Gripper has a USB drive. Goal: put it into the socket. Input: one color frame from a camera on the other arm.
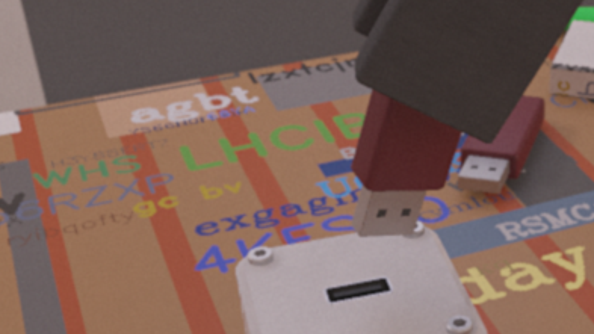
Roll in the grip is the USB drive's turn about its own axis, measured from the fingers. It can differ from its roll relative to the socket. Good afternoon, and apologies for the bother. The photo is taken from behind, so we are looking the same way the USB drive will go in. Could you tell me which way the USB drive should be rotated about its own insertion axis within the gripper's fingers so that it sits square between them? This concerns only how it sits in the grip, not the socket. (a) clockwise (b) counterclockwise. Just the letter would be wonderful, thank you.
a
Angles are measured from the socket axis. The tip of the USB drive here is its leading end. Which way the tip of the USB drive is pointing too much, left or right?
It points too much to the left.
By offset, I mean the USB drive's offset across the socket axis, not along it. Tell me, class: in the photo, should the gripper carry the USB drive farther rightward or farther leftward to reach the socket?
It should carry it farther leftward.
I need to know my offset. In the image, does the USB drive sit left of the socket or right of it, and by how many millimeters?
Right of it, 5.6 mm
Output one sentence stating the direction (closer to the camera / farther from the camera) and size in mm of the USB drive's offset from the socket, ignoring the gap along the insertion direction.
The USB drive is 1.1 mm farther from the camera.
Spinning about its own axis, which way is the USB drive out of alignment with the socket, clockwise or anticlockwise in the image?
It's out anticlockwise.
